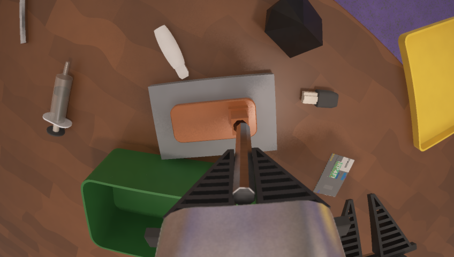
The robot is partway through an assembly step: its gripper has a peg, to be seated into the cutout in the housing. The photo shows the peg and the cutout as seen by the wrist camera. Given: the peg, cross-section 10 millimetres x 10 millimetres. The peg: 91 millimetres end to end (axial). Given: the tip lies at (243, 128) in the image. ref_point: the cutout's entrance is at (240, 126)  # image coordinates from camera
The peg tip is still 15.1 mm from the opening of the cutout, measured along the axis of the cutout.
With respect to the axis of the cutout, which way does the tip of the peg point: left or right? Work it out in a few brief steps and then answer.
Tip at (243, 128)
50 mm back along its center line: (243, 157)
If it were straight, that would be at (248, 157)
The difference has a component of 4.4 px left
At about 1.71 px/mm, that's 4.4 / 1.71 = 2.6 mm
Its back end leans asin(2.6 / 50) = 3° that way, so its tip points right
Answer: Right
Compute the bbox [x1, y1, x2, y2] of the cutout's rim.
[233, 120, 247, 133]
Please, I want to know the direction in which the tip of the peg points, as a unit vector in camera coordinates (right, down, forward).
[0.05, -0.33, 0.94]
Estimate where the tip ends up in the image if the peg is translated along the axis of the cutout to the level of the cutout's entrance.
(242, 122)
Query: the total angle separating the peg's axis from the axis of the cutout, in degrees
3°
